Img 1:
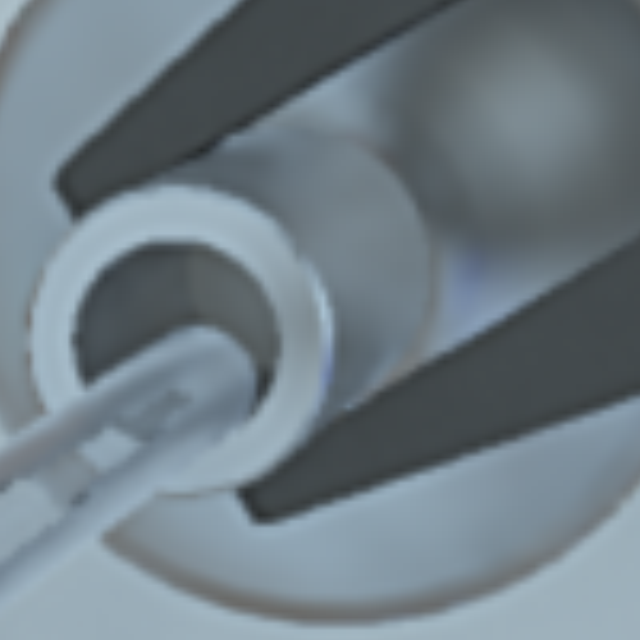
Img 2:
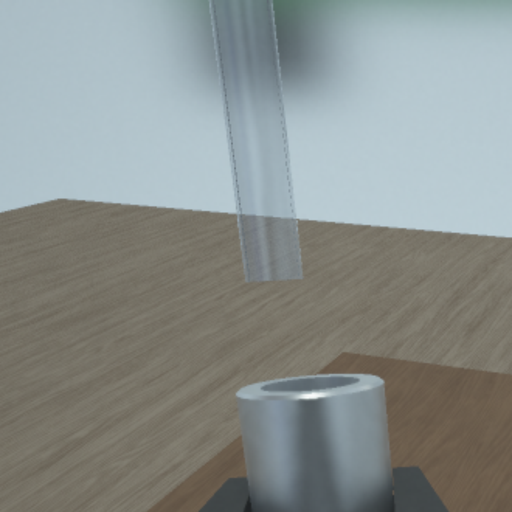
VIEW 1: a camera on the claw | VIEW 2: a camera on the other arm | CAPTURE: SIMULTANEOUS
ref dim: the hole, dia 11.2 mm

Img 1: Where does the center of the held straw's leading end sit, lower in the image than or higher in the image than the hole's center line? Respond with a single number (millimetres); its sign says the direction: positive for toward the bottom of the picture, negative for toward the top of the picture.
0.3
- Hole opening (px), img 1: (175, 344)
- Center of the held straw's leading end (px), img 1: (198, 385)
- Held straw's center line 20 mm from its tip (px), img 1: (111, 446)
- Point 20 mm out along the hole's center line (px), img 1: (91, 400)
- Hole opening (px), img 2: (310, 383)
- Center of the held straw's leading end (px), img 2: (274, 280)
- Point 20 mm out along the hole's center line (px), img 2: (290, 198)
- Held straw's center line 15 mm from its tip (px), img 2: (256, 127)
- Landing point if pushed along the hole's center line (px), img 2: (287, 388)
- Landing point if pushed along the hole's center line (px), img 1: (243, 353)
